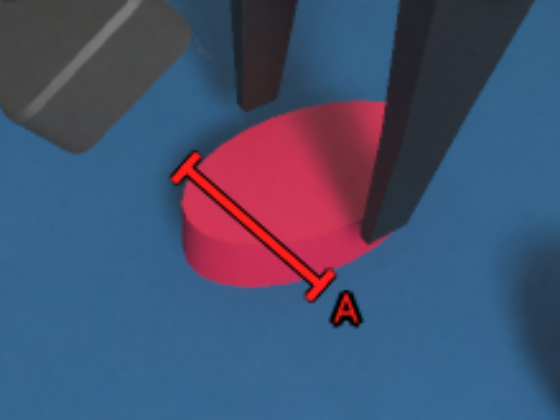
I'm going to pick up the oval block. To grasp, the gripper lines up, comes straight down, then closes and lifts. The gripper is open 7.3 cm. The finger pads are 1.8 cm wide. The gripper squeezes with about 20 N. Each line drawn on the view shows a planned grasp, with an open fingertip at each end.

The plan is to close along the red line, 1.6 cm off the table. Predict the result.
It's held firmly, and lifts cleanly.
